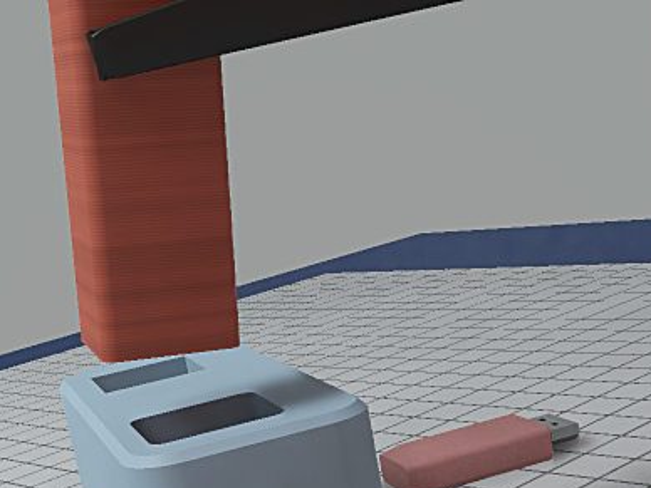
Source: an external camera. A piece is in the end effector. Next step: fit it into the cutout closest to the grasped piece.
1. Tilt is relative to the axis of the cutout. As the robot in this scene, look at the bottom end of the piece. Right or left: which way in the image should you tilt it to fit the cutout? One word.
right
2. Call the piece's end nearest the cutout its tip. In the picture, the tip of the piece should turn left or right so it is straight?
right
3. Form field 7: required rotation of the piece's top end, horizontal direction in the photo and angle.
Left, 7°
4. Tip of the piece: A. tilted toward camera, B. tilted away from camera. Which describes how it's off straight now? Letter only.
B
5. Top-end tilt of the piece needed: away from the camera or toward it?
The top end needs tilting 3° away from the camera.
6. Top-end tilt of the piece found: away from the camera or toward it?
The top end is tilted 3° toward the camera.
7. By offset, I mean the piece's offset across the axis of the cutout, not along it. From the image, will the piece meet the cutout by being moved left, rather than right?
No
